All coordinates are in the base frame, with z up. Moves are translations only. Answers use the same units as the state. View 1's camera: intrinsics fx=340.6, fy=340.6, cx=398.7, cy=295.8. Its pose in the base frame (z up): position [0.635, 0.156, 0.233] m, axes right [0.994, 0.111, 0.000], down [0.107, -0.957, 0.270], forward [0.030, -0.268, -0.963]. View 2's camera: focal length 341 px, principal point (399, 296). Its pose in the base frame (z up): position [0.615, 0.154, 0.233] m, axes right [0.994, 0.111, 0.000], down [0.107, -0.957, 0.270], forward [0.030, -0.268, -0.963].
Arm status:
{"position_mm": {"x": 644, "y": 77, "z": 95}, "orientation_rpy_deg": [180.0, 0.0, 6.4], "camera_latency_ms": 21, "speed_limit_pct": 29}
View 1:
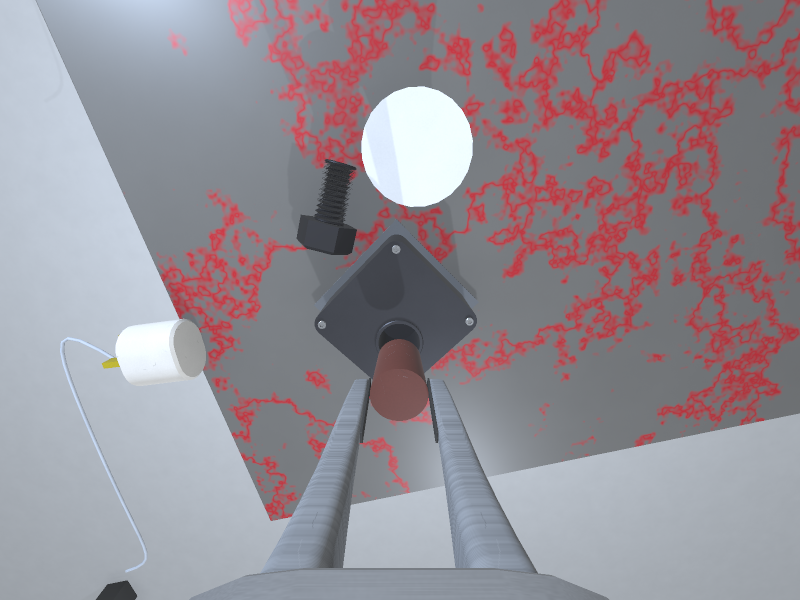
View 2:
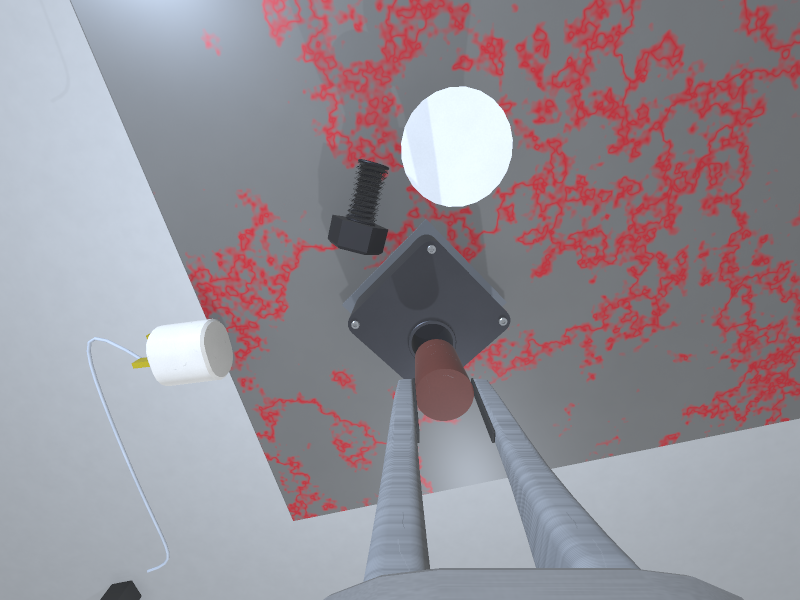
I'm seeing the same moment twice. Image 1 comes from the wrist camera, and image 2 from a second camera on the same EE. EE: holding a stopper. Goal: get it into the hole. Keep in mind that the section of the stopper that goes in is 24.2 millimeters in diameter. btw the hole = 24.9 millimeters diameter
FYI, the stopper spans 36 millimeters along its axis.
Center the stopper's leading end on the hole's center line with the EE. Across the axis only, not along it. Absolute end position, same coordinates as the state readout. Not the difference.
{"x": 644, "y": 77, "z": 95}
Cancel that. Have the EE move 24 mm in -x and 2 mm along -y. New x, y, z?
{"x": 620, "y": 75, "z": 95}
